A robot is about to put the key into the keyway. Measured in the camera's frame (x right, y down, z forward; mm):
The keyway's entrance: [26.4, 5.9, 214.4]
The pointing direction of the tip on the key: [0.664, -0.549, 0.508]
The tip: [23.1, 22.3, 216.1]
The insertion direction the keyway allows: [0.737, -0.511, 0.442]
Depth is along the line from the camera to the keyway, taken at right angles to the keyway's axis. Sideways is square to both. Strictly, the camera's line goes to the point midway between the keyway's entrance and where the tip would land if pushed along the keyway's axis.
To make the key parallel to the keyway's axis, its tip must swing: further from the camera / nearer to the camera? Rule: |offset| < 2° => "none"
nearer
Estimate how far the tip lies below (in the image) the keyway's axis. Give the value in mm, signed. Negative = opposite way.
10.5
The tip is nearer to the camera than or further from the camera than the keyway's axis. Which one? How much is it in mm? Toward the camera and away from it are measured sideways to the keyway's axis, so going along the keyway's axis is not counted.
8.4 mm further
